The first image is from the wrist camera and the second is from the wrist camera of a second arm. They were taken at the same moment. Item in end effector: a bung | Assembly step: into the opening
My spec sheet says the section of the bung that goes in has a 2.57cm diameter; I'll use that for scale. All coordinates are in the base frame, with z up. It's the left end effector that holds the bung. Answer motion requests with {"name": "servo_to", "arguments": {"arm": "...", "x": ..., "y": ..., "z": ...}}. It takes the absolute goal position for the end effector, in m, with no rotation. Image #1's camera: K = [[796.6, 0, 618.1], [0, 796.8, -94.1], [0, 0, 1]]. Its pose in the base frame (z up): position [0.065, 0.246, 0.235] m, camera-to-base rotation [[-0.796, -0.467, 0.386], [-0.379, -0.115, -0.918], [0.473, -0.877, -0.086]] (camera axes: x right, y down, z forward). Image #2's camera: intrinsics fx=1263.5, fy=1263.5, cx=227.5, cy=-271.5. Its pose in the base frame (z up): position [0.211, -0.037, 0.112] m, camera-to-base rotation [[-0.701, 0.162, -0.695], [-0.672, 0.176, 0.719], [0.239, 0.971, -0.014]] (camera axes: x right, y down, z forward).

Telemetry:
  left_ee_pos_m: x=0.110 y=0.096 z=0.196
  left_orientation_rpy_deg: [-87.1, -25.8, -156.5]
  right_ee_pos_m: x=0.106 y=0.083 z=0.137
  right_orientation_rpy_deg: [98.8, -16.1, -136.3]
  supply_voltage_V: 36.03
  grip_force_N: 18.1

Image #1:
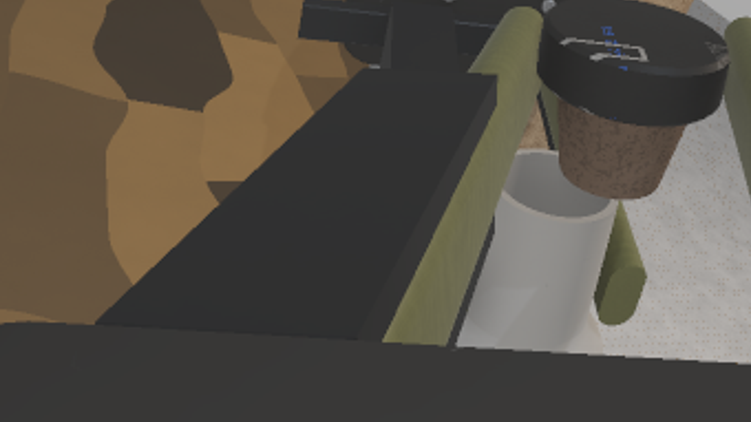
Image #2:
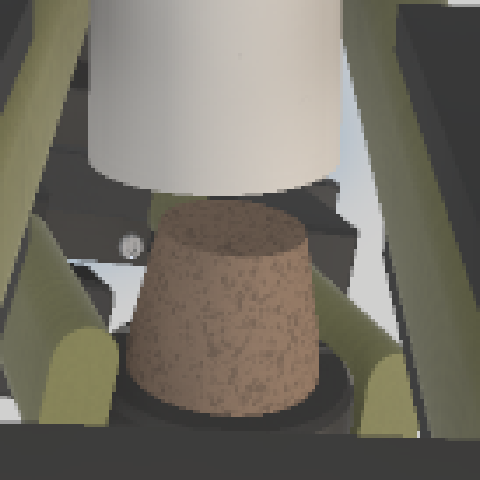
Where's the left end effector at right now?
x=0.110 y=0.096 z=0.196
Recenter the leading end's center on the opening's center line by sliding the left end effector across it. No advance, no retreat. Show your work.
Now at x=0.110 y=0.096 z=0.196
Move by x=0.017 y=-0.014 z=-0.001
x: 0.110 + 0.017 = 0.127
y: 0.096 - 0.014 = 0.082
z: 0.196 - 0.001 = 0.195
Final answer: {"name": "servo_to", "arguments": {"arm": "left", "x": 0.127, "y": 0.082, "z": 0.195}}
